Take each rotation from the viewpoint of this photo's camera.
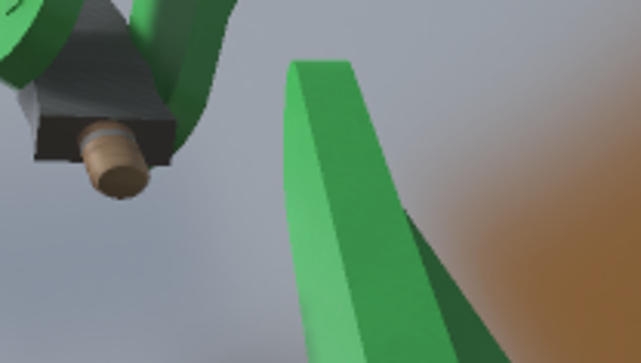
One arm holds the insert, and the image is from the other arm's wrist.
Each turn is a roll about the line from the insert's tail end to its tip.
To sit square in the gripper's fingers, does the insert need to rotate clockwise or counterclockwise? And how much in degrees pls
clockwise, 30 degrees
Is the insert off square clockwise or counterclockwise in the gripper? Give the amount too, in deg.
counterclockwise, 30 degrees
